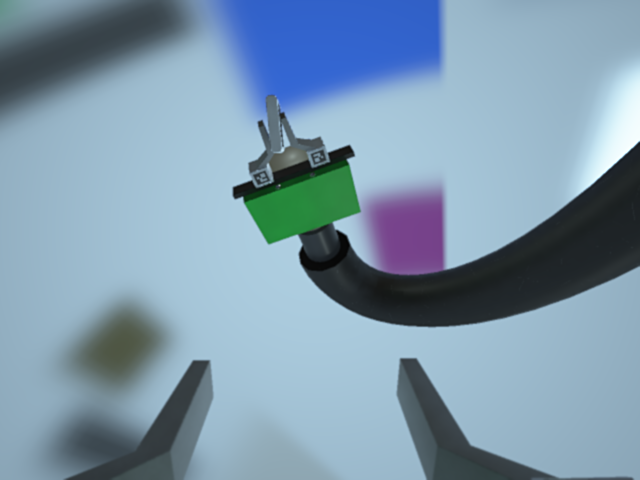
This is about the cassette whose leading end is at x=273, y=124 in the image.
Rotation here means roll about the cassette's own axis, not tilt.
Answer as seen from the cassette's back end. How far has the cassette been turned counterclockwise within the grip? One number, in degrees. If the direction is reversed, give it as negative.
15

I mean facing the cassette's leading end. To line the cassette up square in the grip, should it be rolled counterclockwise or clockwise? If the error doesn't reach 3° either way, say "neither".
counterclockwise
